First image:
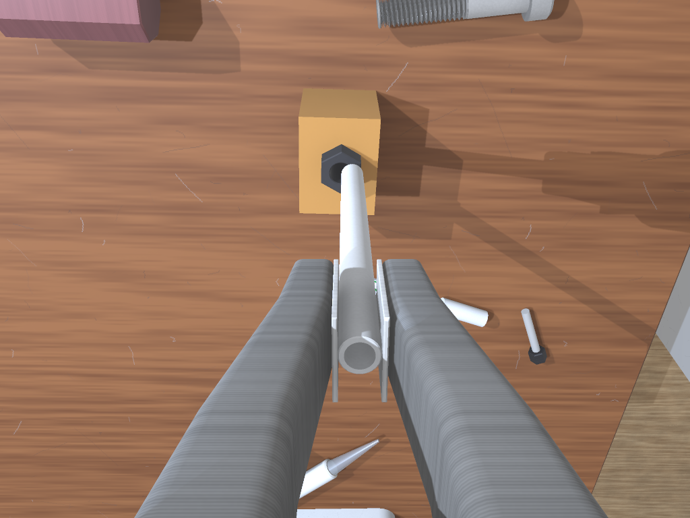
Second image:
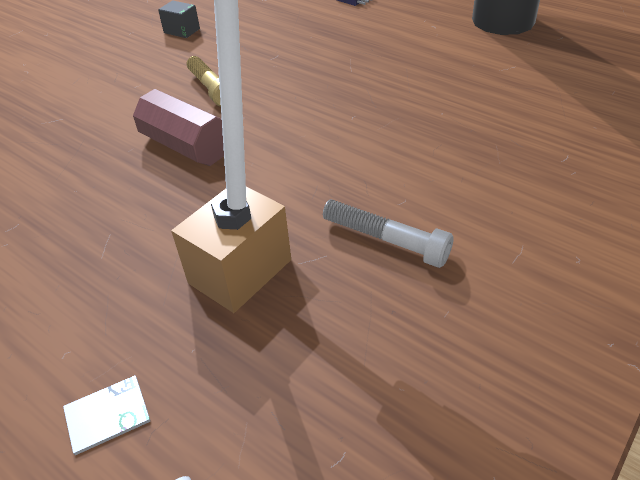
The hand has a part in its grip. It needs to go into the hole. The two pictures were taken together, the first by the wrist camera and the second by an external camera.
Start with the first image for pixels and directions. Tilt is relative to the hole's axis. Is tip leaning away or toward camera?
away
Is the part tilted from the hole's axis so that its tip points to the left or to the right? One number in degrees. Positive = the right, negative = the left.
0
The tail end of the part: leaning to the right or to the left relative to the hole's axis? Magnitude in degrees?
0°
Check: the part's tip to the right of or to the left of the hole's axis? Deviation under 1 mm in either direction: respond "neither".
Right
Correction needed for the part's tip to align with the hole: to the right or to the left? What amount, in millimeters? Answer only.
4.6 mm left
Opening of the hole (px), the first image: (340, 173)
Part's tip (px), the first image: (352, 174)
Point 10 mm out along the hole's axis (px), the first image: (341, 184)
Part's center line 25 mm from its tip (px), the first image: (352, 192)
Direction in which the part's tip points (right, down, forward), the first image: [0.00, -0.40, 0.92]
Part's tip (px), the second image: (236, 204)
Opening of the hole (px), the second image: (229, 204)
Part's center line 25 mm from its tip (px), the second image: (234, 156)
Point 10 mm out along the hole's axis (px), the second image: (226, 188)
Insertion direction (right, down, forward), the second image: [0.05, 0.71, 0.70]
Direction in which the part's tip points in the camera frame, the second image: [-0.04, 0.80, 0.60]
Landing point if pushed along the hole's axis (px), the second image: (237, 207)
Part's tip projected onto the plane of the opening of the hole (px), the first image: (352, 172)
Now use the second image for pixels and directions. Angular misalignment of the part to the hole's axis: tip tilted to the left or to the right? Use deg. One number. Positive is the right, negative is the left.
-7
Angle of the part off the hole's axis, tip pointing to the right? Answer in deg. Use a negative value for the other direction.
-7
